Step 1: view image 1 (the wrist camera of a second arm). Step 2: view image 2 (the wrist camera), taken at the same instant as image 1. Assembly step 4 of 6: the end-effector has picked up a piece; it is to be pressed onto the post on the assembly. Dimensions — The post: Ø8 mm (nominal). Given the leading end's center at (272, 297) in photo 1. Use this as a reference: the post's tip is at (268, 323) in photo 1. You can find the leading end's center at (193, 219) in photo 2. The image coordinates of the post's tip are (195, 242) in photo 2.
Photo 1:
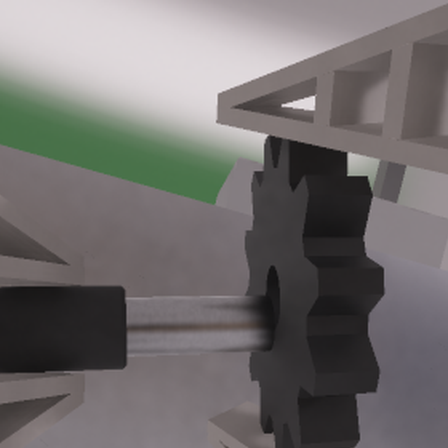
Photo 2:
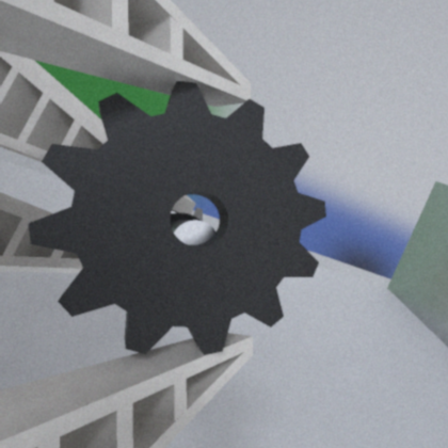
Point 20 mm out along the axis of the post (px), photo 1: (399, 319)
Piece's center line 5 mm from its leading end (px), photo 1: (307, 296)
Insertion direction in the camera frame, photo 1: [-0.97, 0.03, -0.24]
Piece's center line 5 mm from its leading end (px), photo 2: (197, 219)
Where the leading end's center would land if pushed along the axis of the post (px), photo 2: (192, 219)
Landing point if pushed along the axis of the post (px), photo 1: (270, 297)
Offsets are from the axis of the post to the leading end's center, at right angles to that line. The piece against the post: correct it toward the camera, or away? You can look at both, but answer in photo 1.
away
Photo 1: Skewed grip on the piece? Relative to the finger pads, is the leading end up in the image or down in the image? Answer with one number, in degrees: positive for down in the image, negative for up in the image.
0
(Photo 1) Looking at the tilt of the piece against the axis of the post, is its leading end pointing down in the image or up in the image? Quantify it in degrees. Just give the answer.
0°
